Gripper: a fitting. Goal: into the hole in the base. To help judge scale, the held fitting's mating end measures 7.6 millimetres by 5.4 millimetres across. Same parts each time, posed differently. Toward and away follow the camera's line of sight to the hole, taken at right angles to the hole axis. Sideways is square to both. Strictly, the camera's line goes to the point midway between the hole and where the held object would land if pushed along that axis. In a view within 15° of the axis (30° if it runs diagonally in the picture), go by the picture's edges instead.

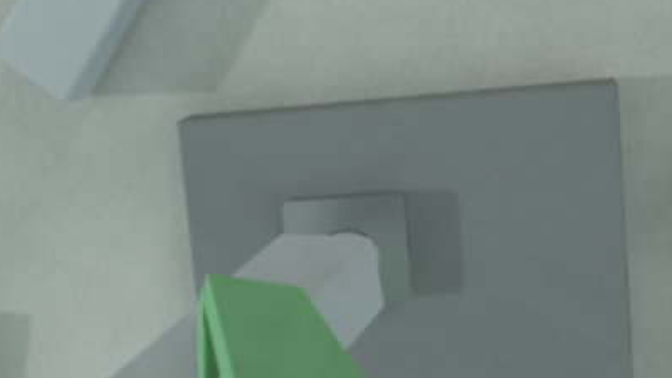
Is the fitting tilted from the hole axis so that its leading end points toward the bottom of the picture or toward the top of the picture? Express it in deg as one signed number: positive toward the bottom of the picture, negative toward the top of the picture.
-15
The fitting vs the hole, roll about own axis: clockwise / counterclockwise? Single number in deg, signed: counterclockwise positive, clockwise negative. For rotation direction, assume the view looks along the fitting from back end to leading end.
1
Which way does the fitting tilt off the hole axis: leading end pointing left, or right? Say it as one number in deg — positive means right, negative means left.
19
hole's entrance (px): (346, 250)
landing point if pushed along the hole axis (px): (367, 223)

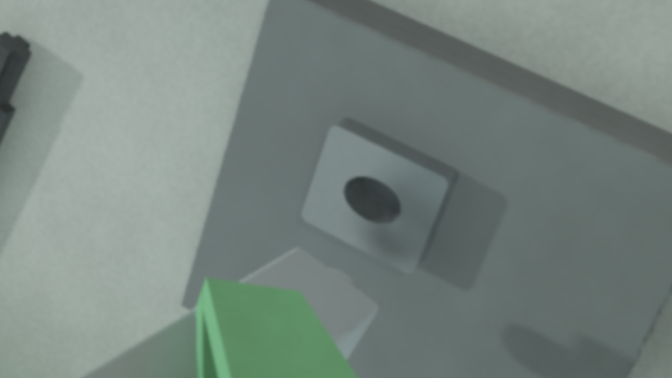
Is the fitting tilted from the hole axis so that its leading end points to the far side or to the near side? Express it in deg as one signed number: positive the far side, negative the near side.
6
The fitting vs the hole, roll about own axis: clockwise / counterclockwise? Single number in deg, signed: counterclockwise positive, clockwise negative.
-9
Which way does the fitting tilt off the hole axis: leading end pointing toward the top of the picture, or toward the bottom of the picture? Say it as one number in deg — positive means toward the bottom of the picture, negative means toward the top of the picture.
3
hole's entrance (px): (372, 200)
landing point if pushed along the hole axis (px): (364, 267)

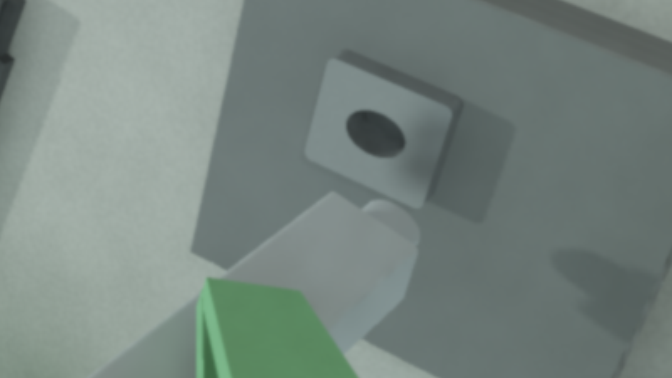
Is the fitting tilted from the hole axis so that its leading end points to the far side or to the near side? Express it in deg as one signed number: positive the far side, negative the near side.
-14
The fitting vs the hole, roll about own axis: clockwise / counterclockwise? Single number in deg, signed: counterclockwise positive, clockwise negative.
-4
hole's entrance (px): (375, 134)
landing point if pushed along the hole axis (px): (419, 198)

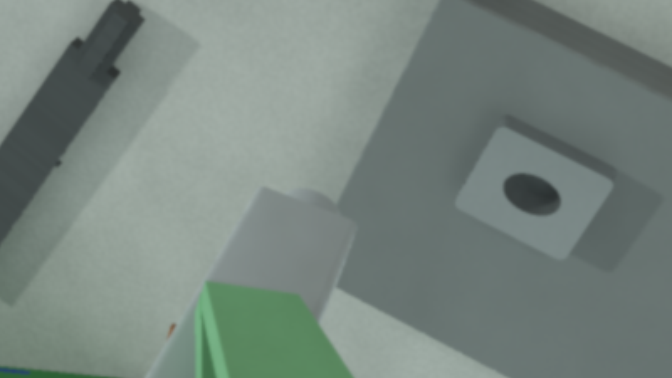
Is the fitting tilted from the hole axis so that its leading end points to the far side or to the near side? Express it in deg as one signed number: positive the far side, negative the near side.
-3
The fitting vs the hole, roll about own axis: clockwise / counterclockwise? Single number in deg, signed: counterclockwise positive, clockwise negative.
6
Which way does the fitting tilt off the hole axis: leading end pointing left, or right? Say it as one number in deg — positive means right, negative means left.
-3
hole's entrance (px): (531, 194)
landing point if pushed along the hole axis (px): (364, 119)

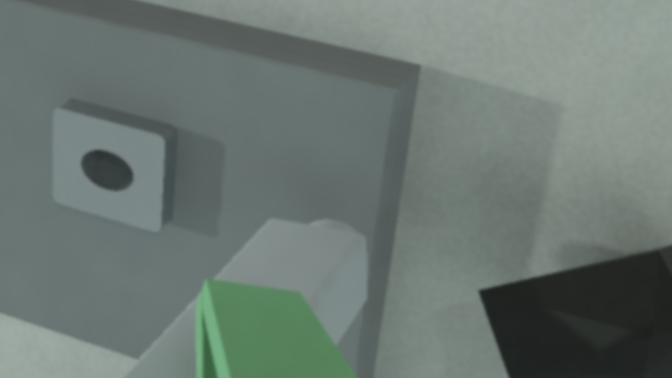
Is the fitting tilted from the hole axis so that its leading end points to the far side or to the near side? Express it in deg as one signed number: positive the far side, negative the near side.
-2
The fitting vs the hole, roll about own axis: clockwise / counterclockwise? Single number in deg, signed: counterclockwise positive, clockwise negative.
7
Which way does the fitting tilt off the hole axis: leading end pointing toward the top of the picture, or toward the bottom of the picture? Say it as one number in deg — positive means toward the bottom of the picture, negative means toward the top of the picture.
-1
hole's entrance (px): (107, 170)
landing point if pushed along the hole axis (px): (338, 233)

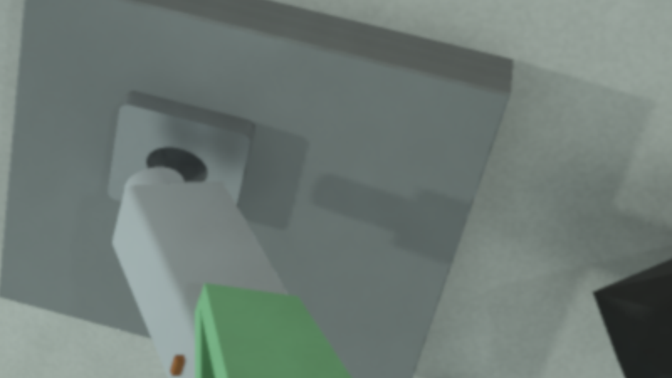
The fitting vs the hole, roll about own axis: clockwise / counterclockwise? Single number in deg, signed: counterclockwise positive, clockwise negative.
-4
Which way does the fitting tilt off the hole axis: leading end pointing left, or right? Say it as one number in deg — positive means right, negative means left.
-33
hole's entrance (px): (176, 167)
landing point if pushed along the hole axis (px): (165, 156)

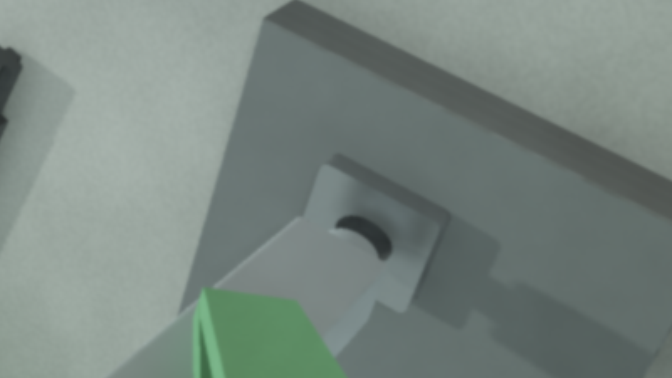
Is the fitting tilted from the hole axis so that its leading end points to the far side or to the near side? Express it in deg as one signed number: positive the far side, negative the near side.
0
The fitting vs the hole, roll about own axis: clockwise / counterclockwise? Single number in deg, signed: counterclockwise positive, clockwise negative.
0
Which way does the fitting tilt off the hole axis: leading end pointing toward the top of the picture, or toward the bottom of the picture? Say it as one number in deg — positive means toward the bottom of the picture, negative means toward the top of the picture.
0
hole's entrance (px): (363, 239)
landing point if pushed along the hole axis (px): (363, 239)
